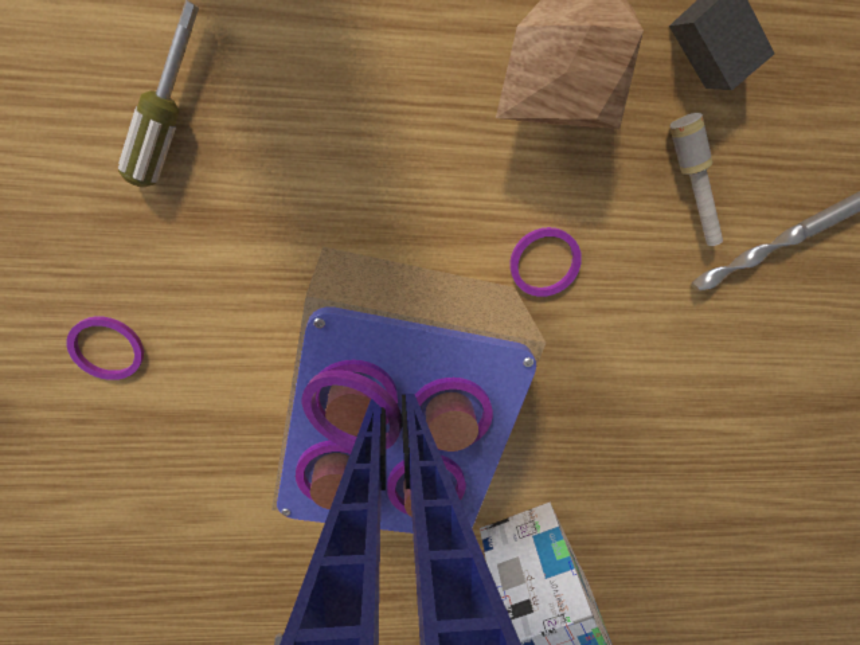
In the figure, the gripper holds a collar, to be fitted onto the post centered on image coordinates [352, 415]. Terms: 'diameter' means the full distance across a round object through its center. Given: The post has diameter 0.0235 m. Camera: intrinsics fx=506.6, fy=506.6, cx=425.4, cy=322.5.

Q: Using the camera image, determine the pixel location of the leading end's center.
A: (354, 409)
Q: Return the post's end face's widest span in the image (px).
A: 53
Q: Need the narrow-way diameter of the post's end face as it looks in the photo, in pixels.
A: 42
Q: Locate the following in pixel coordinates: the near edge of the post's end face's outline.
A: (354, 393)
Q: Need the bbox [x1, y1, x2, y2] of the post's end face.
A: [325, 393, 378, 436]
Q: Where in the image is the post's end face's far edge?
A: (350, 436)
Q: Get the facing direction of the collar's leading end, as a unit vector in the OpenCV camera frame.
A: [0.29, -0.58, 0.77]
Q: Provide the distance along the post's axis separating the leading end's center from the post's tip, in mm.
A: 20.2
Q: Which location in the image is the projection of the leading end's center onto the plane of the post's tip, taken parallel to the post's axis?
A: (356, 380)
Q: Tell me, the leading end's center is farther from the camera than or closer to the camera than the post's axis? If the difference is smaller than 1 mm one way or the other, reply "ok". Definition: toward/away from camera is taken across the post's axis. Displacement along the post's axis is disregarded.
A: Closer
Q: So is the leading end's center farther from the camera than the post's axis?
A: No
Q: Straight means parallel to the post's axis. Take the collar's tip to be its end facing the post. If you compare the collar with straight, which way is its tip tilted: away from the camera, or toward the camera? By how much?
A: Toward the camera, 13.0 degrees
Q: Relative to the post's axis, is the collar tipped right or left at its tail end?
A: Left
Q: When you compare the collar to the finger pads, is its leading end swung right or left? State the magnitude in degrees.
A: Can't tell exactly from this view: probably between 10.0° right and 40.0° right. I'd look again from closer, or from another side.
